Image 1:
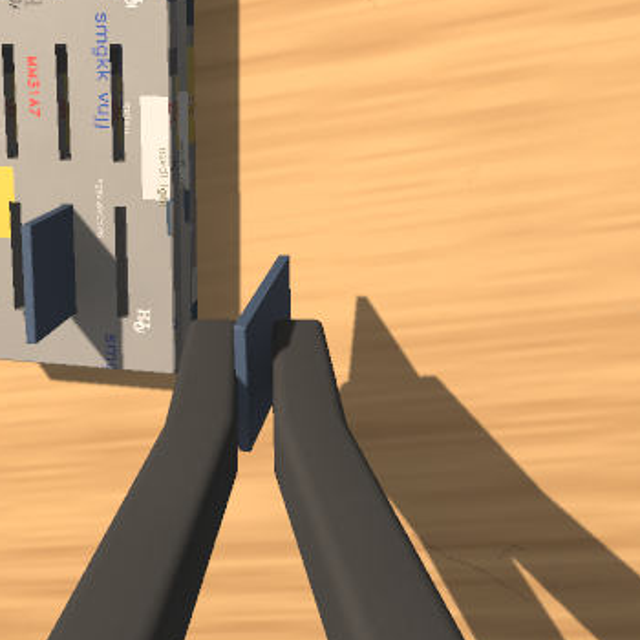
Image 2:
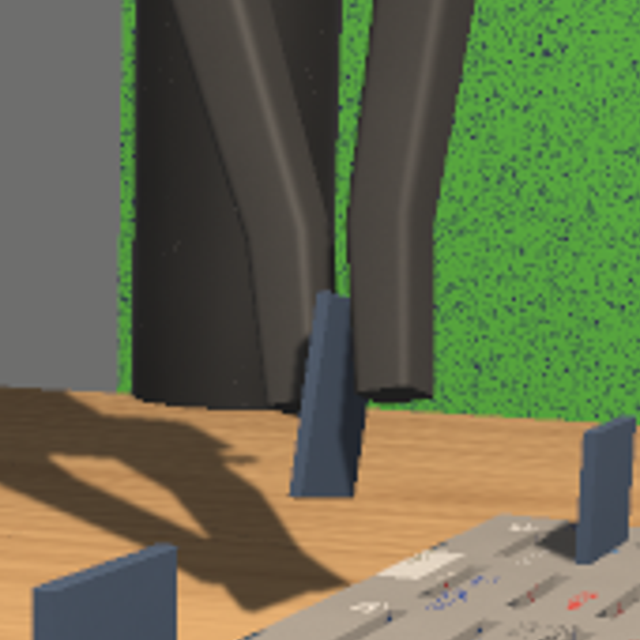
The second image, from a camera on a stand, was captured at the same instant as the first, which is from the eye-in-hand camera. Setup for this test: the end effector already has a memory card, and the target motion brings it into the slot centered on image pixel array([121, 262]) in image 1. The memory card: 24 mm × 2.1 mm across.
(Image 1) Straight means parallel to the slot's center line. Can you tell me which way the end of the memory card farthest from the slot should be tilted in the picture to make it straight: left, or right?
Right

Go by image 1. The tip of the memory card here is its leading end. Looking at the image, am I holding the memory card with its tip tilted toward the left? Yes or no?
No

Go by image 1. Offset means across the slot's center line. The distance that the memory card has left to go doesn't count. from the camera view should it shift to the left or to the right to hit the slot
to the left

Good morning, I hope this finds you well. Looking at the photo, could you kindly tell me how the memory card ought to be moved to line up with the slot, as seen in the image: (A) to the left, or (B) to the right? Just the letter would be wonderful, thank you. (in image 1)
A

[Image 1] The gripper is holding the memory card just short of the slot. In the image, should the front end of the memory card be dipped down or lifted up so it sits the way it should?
down

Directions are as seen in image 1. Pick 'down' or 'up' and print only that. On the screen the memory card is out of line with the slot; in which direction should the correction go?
up

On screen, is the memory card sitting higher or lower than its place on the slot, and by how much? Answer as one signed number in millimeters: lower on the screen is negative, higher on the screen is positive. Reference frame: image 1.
-7 mm
